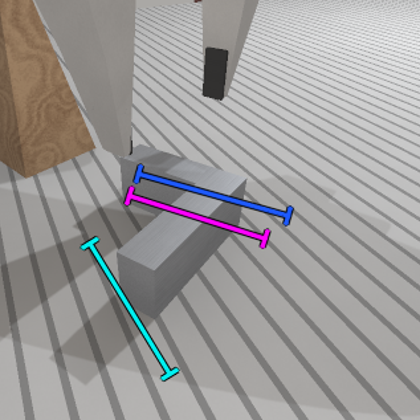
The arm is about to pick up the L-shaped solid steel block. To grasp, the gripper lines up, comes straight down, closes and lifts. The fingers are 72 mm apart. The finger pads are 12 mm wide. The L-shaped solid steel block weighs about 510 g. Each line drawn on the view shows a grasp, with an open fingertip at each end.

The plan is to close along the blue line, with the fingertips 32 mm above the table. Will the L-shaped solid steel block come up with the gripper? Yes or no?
No
